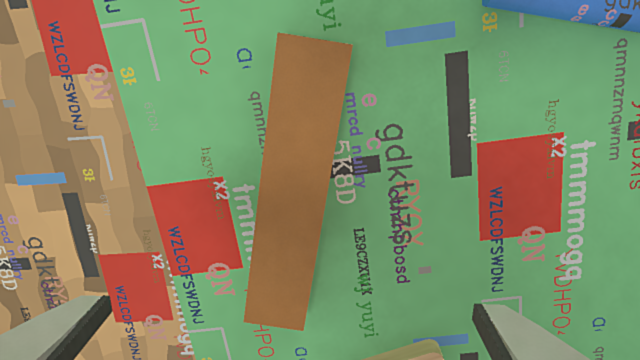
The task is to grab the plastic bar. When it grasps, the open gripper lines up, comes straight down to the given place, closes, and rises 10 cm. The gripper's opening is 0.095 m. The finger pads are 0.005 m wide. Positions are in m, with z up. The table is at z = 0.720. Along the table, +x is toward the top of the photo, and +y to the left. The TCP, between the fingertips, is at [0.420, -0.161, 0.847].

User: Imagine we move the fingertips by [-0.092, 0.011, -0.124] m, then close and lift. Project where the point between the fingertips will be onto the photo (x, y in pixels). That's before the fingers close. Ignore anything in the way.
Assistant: [295, 314]

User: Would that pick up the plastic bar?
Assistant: No.

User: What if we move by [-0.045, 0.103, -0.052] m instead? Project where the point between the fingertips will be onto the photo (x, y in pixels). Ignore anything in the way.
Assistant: [58, 321]

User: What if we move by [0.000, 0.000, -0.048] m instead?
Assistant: [302, 228]

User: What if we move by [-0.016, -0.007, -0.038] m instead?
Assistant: [319, 280]

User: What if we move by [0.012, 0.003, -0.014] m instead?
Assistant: [283, 241]
